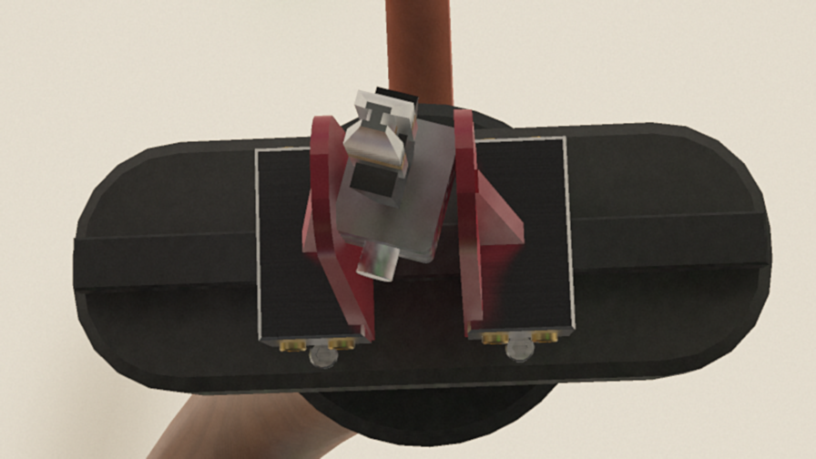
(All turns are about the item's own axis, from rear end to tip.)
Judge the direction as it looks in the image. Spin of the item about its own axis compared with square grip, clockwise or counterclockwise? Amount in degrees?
clockwise, 17 deg
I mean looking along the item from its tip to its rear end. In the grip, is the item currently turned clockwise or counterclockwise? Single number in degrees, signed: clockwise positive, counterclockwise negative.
17
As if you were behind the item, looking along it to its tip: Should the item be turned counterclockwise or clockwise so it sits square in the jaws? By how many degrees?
clockwise, 17 deg
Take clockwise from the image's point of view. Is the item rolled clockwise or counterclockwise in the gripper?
clockwise
